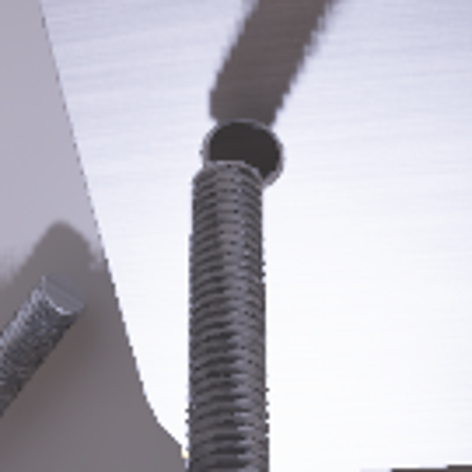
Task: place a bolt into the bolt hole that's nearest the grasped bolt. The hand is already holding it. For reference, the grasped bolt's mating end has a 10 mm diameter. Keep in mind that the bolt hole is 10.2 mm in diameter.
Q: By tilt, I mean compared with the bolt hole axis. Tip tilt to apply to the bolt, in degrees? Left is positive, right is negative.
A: -12°

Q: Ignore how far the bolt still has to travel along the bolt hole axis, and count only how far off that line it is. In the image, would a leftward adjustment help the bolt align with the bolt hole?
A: No

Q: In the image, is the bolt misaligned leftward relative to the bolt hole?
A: Yes

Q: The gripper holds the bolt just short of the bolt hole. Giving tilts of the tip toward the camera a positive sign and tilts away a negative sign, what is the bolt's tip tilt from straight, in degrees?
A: +16°

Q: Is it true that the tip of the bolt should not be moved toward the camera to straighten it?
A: Yes

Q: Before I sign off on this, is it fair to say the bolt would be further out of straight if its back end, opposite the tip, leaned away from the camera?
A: Yes
